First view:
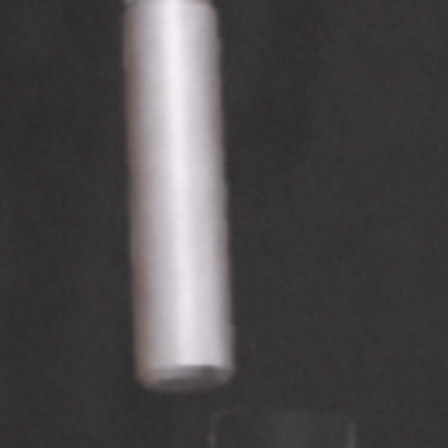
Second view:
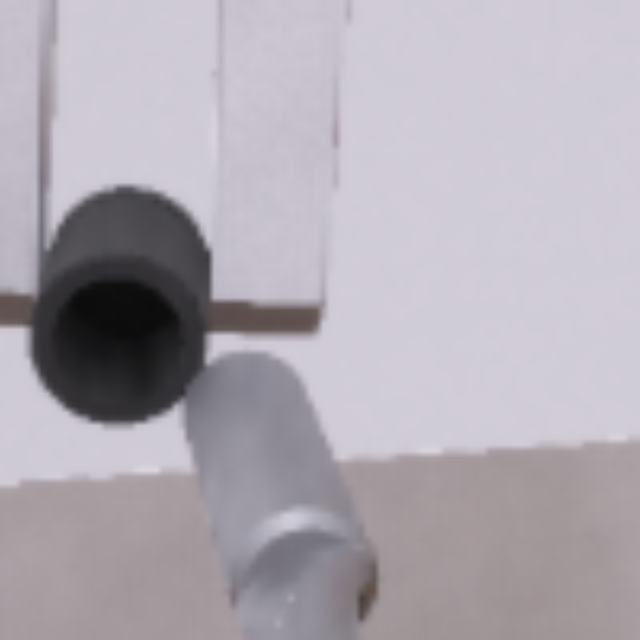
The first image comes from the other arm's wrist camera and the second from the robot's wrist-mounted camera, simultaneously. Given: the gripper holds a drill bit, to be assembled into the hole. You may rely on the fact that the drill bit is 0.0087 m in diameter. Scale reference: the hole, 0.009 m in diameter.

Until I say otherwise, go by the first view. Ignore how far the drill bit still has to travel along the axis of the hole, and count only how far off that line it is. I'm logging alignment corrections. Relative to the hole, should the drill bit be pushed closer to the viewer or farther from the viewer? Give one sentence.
It should be pushed closer to the viewer.

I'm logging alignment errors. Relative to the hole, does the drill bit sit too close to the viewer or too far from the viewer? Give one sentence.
It sits too far from the viewer.

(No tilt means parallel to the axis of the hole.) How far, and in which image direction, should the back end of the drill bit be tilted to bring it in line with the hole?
5° to the right

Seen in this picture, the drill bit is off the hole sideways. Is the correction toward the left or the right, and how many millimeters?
Toward the right, 8.6 mm
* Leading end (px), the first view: (185, 384)
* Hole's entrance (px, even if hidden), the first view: (282, 416)
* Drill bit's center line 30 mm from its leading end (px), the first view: (172, 65)
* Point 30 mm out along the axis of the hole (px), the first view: (294, 84)
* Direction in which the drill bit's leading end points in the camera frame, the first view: [0.06, 0.98, -0.19]
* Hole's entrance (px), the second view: (118, 341)
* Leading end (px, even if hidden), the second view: (244, 408)
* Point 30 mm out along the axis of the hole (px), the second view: (101, 457)
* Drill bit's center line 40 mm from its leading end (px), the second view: (314, 613)
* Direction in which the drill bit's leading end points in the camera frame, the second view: [-0.22, -0.28, 0.93]
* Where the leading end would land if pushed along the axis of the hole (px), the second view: (244, 397)
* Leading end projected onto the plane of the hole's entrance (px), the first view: (183, 418)
